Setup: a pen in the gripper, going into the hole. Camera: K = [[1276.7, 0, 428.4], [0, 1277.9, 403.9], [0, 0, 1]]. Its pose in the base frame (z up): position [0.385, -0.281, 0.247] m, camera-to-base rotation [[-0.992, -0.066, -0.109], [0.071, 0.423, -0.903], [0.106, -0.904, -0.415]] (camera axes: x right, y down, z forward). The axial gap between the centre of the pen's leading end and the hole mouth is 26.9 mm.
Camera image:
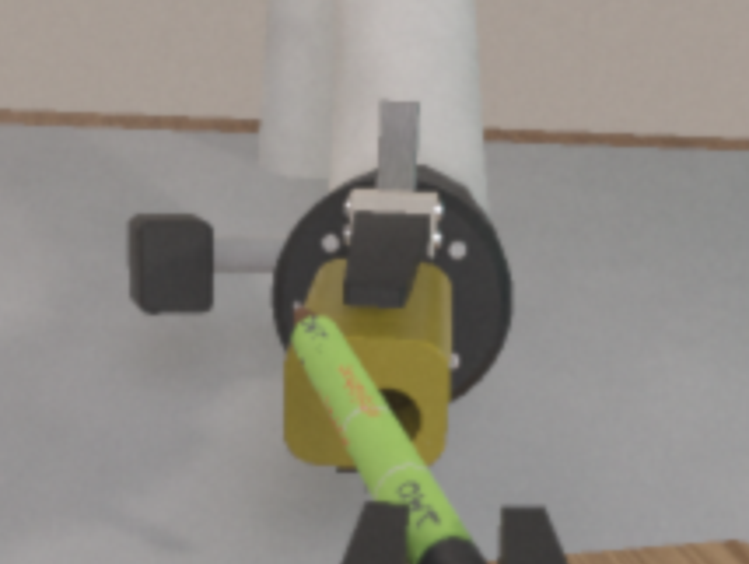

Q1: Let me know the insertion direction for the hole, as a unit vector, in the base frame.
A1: [-0.10, -0.99, -0.05]
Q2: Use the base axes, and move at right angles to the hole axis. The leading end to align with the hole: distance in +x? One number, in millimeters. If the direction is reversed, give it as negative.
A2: -18.3
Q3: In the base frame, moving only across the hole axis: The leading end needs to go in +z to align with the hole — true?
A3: no
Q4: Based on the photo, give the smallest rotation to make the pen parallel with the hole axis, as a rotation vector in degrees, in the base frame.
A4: [0, 1, -17]
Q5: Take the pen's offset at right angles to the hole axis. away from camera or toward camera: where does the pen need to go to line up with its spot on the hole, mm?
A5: away from camera, 29.3 mm
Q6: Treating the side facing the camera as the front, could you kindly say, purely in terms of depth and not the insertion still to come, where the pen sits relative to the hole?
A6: In front of it
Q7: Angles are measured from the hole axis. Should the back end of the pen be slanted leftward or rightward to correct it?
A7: It should be slanted leftward.
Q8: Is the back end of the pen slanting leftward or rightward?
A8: It slants rightward.
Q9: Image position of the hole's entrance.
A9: (387, 421)
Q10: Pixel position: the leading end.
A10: (295, 304)
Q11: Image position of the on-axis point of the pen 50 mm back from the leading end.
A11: (357, 409)
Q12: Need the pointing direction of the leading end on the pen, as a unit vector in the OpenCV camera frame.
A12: [-0.28, -0.38, 0.88]
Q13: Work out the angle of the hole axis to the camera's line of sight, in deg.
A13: 22°
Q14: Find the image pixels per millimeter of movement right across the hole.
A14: 4.7
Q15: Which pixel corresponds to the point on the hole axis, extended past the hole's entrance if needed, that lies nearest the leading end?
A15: (380, 473)
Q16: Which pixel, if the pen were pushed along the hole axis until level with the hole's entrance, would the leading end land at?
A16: (311, 265)
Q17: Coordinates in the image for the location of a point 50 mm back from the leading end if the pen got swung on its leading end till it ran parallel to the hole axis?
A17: (256, 402)
